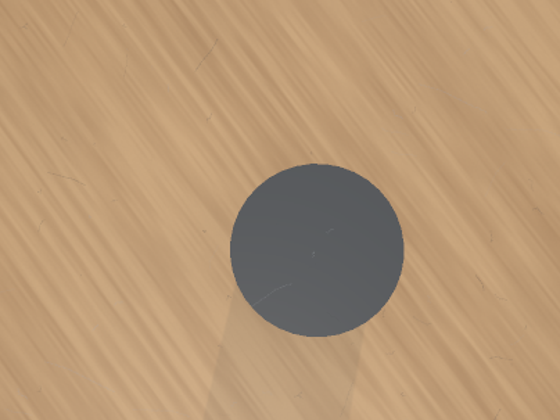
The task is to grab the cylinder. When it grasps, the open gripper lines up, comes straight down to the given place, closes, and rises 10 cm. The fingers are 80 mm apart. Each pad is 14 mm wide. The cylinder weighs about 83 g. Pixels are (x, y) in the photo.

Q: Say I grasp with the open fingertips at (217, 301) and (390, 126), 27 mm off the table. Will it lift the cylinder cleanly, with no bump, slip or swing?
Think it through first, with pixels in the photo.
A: Way in: clear.
The fingers overlap it by 22 mm from their tips.
Width at the pads: 47 mm
Once gripped, the pads press on it about 10° from head-on.
Weight: about 83 g
Center of mass: (312, 256), 11 mm horizontally from the middle of where it's gripped
The pads can hold that.
Answer: Yes.
